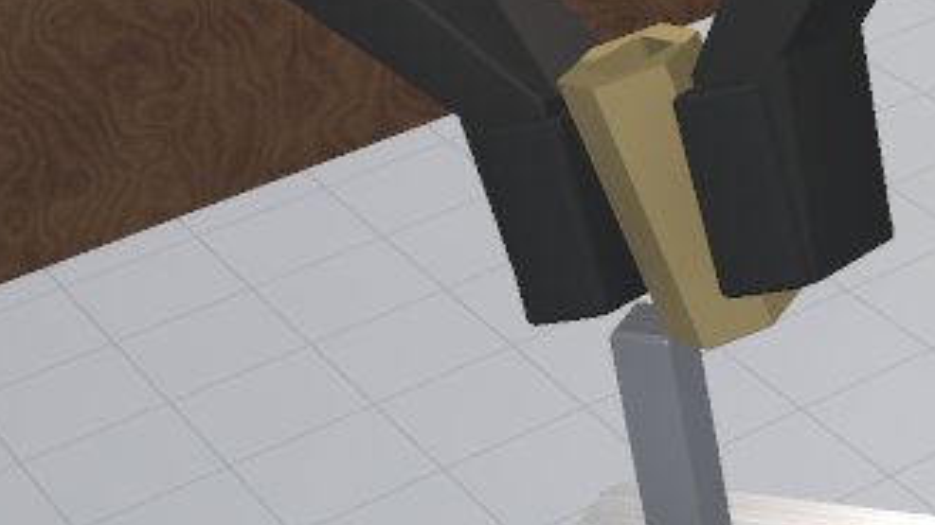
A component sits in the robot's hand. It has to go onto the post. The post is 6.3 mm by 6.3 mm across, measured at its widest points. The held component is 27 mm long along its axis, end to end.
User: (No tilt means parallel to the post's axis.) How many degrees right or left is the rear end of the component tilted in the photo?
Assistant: 12.1° left.
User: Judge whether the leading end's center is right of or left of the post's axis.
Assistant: Right
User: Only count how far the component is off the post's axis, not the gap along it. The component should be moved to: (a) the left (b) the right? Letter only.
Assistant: a
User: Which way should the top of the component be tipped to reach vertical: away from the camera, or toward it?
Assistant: toward
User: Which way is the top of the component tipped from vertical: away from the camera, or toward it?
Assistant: away
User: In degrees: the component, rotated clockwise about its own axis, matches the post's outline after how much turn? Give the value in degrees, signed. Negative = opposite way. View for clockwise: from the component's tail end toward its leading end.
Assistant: -31.6
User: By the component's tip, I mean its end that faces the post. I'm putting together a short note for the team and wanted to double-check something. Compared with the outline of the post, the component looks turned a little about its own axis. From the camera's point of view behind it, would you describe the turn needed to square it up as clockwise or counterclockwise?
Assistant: Counterclockwise
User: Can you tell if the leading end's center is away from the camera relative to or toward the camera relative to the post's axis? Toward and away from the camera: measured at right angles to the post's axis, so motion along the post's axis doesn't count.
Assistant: Toward
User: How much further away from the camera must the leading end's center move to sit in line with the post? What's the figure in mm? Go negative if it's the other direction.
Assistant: +5
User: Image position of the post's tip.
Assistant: (650, 318)
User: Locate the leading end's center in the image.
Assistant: (736, 314)
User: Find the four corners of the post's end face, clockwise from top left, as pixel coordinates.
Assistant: (637, 301), (687, 306), (664, 336), (613, 330)
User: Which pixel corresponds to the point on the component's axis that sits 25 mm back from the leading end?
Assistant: (637, 78)
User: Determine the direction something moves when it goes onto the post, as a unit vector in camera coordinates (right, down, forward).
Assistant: [0.08, 0.86, 0.51]
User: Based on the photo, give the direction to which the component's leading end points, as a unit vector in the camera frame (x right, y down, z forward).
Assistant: [0.31, 0.86, 0.41]
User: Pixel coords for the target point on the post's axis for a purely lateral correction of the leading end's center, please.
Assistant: (647, 301)
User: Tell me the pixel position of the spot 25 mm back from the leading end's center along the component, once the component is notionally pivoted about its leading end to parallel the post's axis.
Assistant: (696, 77)
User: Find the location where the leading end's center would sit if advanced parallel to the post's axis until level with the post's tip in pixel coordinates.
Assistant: (739, 332)
